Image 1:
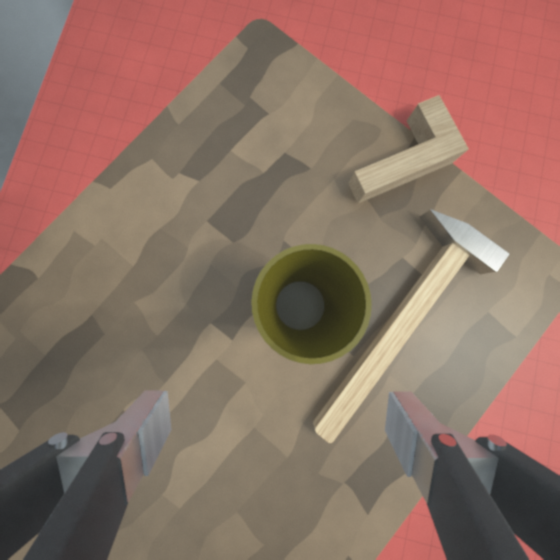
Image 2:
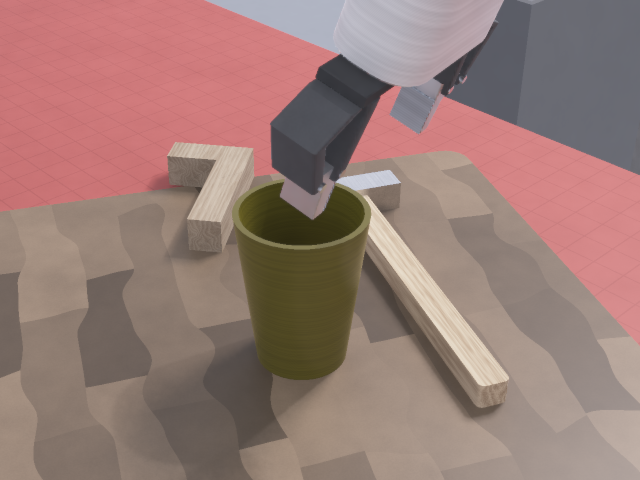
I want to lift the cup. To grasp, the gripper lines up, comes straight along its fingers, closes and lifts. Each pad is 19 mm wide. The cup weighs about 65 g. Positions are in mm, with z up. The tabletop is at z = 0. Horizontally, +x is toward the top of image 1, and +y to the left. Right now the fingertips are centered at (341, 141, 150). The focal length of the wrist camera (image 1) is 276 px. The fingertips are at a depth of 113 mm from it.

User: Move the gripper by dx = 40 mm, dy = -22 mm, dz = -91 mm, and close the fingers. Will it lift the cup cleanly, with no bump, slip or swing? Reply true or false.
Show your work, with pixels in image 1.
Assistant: Open fingertips: (249, 311) and (366, 312)
Their height above the table: 59 mm
Way in: clear.
The fingers overlap it by 43 mm from their tips.
Width at the pads: 70 mm
Once gripped, the pads press on it about 5° from head-on.
Weight: about 65 g
Center of mass: (304, 304)
The pads can hold that.
Answer: true

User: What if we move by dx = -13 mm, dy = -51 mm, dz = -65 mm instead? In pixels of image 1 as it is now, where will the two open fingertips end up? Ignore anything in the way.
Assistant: (289, 394) and (427, 395)

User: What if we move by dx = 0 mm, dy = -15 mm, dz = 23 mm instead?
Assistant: (186, 435) and (459, 437)

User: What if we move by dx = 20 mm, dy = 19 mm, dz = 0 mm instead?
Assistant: (127, 360) and (339, 361)
